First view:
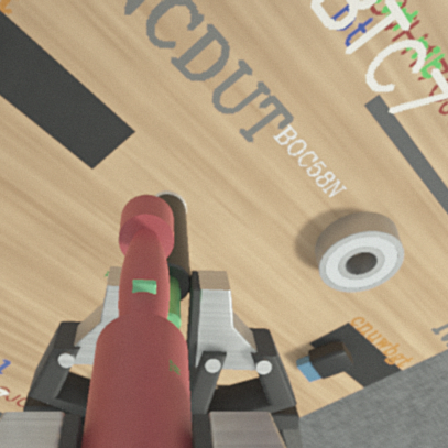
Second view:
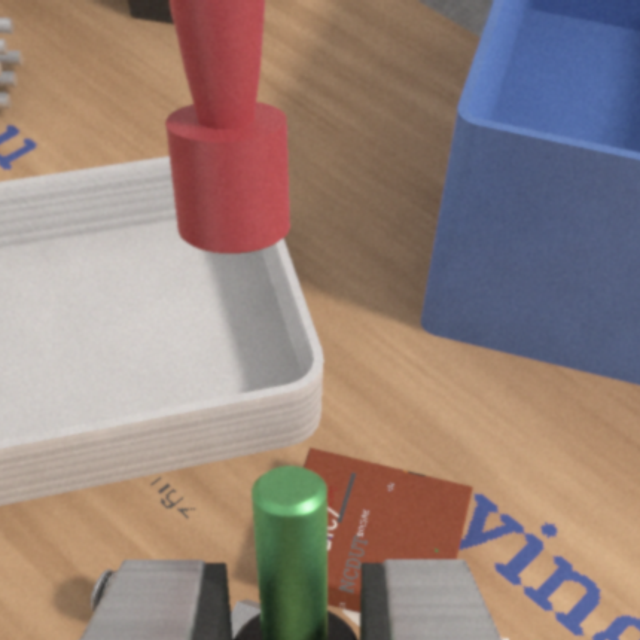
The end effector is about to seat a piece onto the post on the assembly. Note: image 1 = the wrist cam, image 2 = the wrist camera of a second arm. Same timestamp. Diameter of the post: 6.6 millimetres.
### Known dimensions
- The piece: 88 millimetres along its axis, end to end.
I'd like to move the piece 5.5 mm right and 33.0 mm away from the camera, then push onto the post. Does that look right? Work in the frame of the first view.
Yes. It's already straight, so go ahead.

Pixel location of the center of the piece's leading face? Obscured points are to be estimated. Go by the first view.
(147, 219)

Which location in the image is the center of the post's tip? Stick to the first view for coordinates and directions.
(168, 324)

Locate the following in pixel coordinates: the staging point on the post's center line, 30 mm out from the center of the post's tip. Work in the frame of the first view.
(169, 392)

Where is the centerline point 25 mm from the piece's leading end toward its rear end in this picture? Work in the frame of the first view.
(144, 270)

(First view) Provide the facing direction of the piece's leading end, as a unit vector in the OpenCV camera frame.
[-0.01, -0.61, 0.79]

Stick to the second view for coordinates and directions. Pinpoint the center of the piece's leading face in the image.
(234, 229)

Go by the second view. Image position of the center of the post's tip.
(288, 485)

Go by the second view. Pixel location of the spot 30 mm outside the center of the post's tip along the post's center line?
(275, 131)

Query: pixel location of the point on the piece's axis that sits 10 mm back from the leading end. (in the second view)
(227, 133)

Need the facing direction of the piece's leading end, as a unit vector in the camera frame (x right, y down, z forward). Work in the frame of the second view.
[0.00, 0.73, 0.68]

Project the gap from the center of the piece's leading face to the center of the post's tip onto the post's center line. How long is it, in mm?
8.2 mm

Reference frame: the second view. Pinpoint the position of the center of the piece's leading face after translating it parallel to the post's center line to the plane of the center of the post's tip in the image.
(239, 299)

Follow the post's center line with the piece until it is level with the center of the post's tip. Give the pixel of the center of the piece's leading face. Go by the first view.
(147, 205)
